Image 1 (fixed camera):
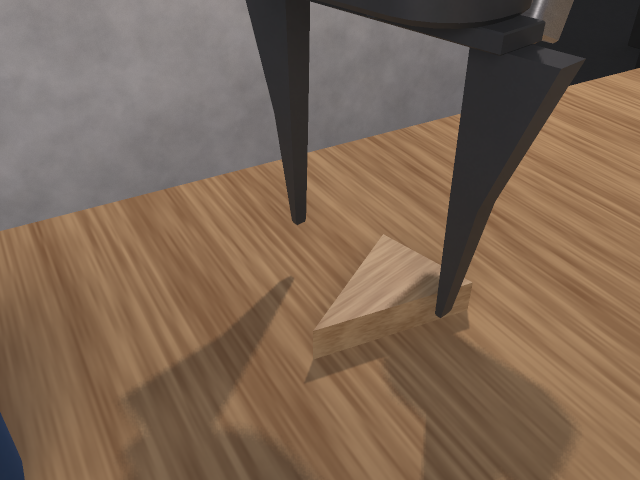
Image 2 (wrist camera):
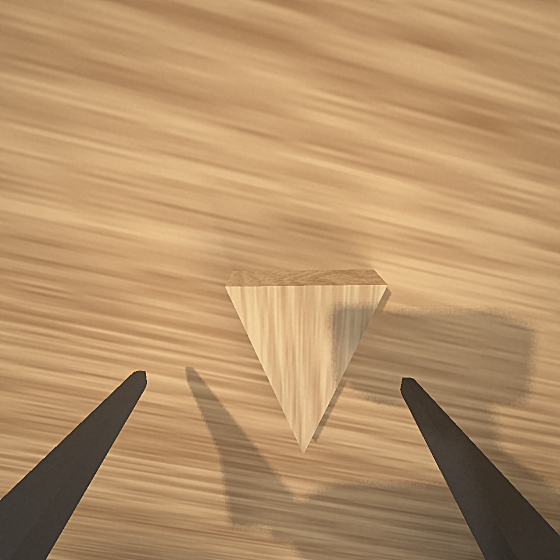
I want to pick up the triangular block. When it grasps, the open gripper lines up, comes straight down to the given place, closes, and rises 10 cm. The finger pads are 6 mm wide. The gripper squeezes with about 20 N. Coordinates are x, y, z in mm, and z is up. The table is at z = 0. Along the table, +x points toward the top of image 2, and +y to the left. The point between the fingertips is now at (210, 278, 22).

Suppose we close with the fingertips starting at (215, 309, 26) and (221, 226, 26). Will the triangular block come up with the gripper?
No.
